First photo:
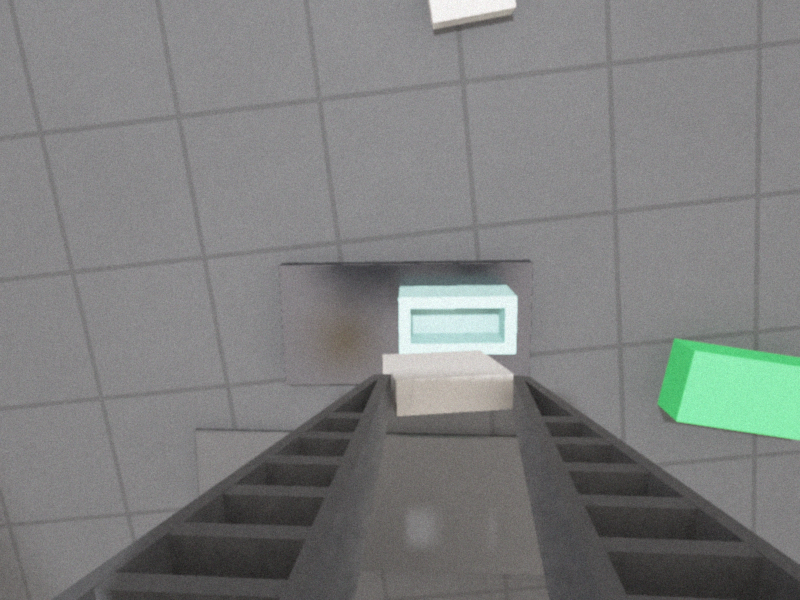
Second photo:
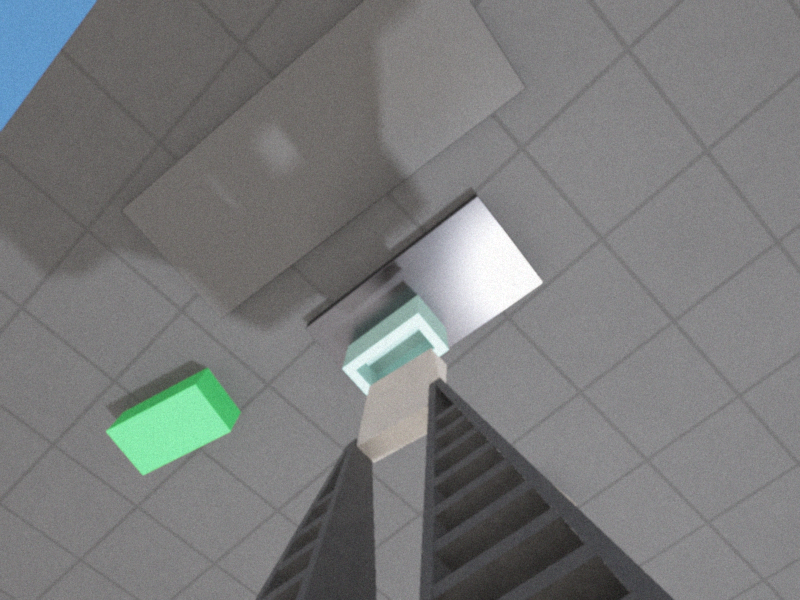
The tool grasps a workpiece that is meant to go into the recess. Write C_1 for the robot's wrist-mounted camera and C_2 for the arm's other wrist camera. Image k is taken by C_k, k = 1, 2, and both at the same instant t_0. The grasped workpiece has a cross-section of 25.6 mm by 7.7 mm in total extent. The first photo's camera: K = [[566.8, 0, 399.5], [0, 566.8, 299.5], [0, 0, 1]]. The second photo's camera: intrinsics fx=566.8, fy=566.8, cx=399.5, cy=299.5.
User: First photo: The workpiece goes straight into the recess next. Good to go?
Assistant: No. Tilt the workpiece's tail end 9° left and 3° to the far side, pivoting on its leading end. Shift the workpiece 9.5 mm right and 1.6 mm to the near side. Then guide it straight in.
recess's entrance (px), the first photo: [457, 326]
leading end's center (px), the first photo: [431, 366]
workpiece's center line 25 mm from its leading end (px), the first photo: [453, 392]
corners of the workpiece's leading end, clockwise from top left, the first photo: [382, 354], [479, 349], [479, 378], [383, 383]
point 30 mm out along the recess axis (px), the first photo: [467, 354]
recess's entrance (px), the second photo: [395, 359]
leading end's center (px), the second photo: [406, 375]
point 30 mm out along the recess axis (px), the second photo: [391, 400]
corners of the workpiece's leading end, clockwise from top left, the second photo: [368, 386], [431, 347], [446, 364], [384, 401]
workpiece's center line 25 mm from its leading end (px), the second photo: [400, 429]
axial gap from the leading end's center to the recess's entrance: 28.7 mm
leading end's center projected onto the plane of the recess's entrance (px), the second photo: [408, 338]
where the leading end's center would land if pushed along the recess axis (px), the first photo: [428, 337]
